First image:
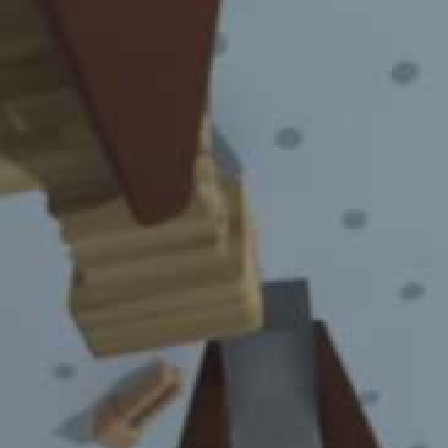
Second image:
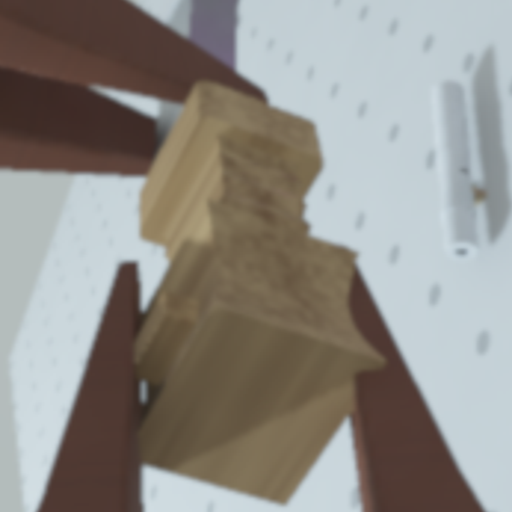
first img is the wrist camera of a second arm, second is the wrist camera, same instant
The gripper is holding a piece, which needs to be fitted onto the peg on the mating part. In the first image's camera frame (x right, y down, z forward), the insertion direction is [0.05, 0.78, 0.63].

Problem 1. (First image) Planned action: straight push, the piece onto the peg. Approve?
No. Tilt the piece's tail end 10° to the right, pivoting on its leading end. Shift the piece 10.8 mm to the right and 1.5 mm toward the viewer. Then push it straight on.
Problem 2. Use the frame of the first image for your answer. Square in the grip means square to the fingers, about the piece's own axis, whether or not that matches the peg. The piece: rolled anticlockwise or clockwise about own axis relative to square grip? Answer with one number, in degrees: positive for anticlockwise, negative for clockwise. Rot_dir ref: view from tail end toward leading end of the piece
-29
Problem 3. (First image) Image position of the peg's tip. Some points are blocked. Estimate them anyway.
(264, 305)
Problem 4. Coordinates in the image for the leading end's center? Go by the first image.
(179, 291)
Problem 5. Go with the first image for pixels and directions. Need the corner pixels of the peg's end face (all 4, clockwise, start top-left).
(218, 284), (307, 277), (314, 328), (219, 335)
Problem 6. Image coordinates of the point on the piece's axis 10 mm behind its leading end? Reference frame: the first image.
(156, 237)
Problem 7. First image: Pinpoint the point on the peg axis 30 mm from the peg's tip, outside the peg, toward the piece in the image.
(250, 123)
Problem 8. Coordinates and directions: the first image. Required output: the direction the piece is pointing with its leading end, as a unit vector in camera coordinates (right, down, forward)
[0.21, 0.76, 0.62]
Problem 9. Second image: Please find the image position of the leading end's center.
(226, 159)
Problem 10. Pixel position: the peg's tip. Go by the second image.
(191, 192)
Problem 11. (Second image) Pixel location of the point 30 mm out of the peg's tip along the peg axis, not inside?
(181, 361)
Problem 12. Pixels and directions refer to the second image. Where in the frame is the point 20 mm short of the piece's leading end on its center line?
(235, 251)
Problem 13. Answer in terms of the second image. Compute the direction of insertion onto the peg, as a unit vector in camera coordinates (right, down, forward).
[0.03, -0.60, 0.80]
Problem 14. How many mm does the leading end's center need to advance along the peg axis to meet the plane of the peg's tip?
3.1 mm
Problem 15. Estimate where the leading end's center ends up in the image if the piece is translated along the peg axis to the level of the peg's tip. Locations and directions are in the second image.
(226, 144)
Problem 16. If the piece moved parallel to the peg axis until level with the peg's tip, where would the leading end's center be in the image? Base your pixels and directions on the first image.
(181, 307)
